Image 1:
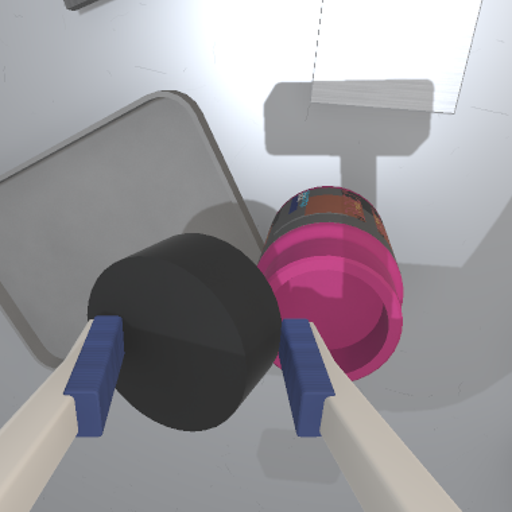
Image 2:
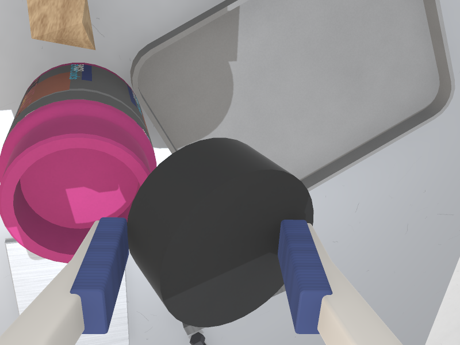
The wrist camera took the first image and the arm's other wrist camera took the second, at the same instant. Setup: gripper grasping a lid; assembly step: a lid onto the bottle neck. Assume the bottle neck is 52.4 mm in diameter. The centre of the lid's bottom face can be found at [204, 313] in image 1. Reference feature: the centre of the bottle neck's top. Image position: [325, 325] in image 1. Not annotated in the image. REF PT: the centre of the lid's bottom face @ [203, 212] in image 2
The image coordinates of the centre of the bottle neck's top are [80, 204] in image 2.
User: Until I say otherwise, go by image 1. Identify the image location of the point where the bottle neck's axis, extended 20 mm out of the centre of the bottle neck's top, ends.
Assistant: [324, 357]
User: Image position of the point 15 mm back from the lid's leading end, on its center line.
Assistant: [180, 332]
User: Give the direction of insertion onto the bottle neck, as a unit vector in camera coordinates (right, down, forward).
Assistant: [0.19, -0.40, 0.90]
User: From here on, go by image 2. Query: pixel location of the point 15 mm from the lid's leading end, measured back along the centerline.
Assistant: [225, 234]
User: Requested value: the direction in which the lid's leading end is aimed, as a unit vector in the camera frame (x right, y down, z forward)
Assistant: [-0.54, -0.42, 0.73]
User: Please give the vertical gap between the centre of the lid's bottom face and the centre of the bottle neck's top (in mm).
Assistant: 9
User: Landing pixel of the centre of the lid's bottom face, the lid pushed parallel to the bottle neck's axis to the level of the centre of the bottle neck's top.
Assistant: [198, 200]
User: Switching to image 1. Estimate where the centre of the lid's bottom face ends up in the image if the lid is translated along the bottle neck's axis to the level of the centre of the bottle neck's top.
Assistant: [210, 302]
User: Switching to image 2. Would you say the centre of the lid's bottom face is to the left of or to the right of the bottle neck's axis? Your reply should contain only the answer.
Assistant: Right
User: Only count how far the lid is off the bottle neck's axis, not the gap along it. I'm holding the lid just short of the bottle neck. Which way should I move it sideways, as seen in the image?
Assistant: Left.
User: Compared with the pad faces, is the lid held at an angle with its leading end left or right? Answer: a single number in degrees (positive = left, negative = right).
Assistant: 30.5
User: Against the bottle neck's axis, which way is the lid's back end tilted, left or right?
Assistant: Right
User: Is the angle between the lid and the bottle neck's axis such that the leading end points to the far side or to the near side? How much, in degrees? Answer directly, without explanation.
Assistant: 3.8° to the near side
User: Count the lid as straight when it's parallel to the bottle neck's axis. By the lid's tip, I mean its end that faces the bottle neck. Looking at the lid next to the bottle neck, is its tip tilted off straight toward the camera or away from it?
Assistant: Its tip is tilted off toward the camera.
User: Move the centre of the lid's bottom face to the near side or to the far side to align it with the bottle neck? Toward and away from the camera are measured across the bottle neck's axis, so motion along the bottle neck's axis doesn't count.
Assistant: Near side
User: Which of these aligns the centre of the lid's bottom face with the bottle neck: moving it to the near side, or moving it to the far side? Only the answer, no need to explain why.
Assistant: Near side
